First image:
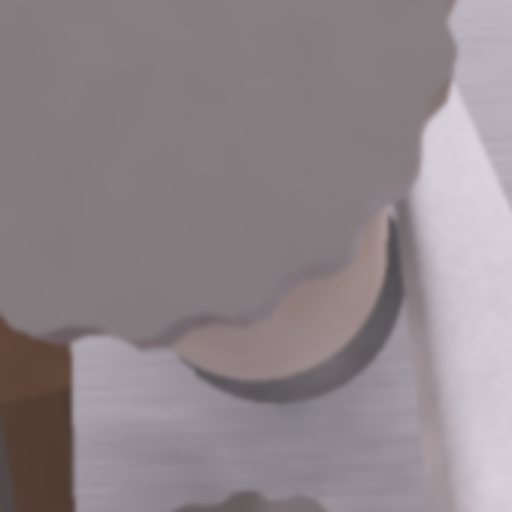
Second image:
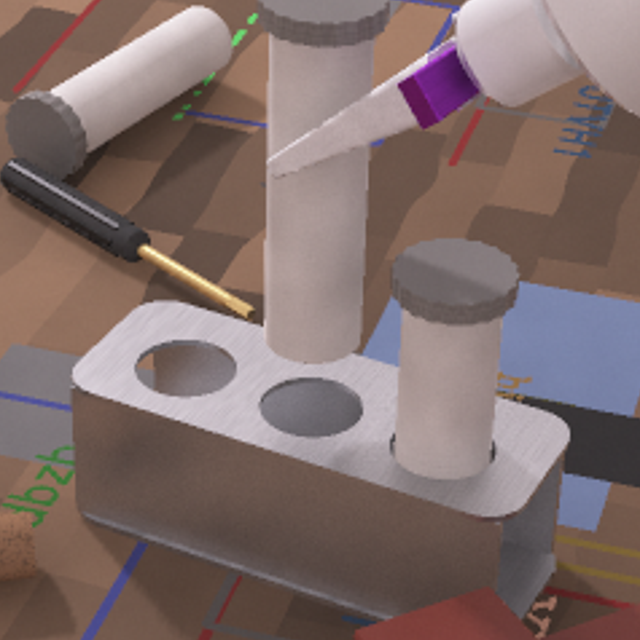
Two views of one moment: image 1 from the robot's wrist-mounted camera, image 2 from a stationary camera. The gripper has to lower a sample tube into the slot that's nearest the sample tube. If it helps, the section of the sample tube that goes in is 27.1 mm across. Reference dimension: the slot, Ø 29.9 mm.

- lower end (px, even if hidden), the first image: (256, 247)
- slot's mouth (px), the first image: (276, 271)
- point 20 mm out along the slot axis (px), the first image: (265, 251)
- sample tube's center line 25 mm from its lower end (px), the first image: (237, 214)
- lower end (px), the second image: (312, 339)
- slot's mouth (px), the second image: (311, 406)
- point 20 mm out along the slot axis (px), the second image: (313, 349)
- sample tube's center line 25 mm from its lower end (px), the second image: (314, 263)
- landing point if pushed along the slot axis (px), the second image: (310, 408)
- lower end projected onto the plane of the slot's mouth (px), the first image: (269, 271)
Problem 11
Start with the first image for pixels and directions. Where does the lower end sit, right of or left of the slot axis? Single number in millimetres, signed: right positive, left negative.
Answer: -0.8
